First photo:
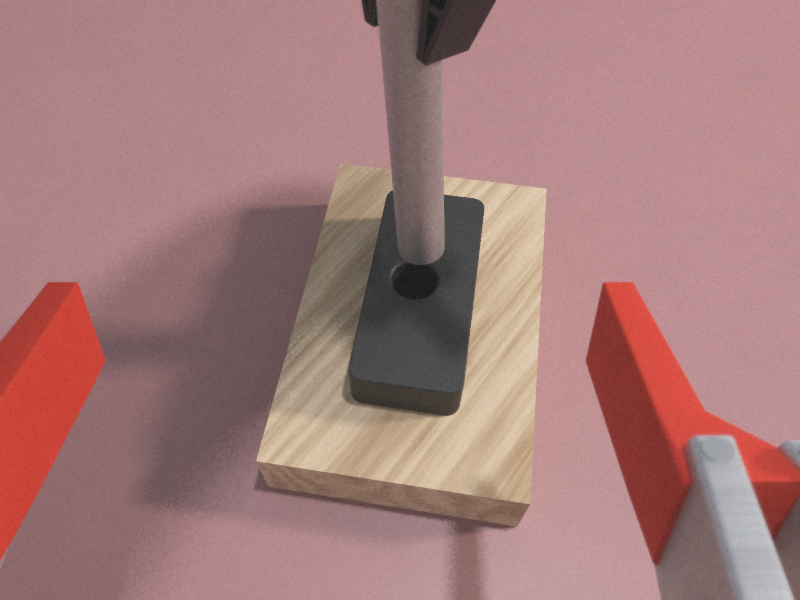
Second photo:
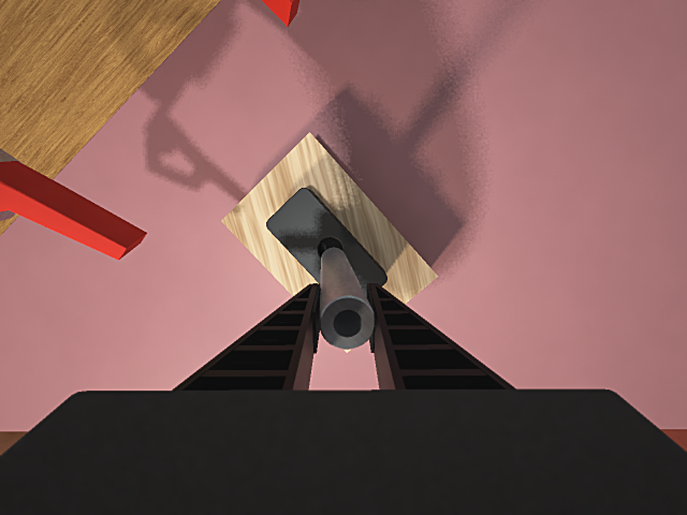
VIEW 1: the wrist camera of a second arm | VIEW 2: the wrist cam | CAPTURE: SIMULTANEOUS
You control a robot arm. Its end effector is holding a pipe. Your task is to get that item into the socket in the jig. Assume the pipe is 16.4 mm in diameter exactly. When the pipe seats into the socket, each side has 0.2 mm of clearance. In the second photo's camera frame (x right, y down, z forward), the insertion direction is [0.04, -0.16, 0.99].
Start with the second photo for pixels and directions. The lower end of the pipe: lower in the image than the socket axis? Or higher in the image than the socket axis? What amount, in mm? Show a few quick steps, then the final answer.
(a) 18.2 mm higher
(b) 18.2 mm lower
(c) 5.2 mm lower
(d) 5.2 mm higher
Tip at [333, 260], socket at [330, 249]
Gap along the axis ≈ 11.3 mm
Pushed straight in, it lands at [334, 257]
Its miss has a component of 7.6 px down in the image
Scale that way ≈ 1.46 px/mm
Offset = 7.6 / 1.46 = 5.2 mm
=> c
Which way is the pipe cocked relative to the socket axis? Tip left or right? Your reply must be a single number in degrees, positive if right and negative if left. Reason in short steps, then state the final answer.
Tip at [333, 260]
50 mm back along its center line: [337, 277]
If it were straight, that would be at [325, 277]
The difference has a component of 11.8 px right
At about 2.09 px/mm, that's 11.8 / 2.09 = 5.6 mm
Its tail end leans asin(5.6 / 50) = 6° that way, so its tip points left
=> -6
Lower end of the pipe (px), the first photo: [421, 247]
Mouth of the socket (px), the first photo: [414, 278]
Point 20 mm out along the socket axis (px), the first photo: [416, 244]
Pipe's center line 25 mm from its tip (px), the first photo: [418, 194]
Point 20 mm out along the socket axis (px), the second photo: [327, 253]
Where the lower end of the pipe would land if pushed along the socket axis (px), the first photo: [420, 266]
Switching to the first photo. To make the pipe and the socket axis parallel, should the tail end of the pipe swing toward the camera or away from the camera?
Toward
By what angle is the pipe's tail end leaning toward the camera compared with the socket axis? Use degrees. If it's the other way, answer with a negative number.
-5
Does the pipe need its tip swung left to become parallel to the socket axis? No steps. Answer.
Yes
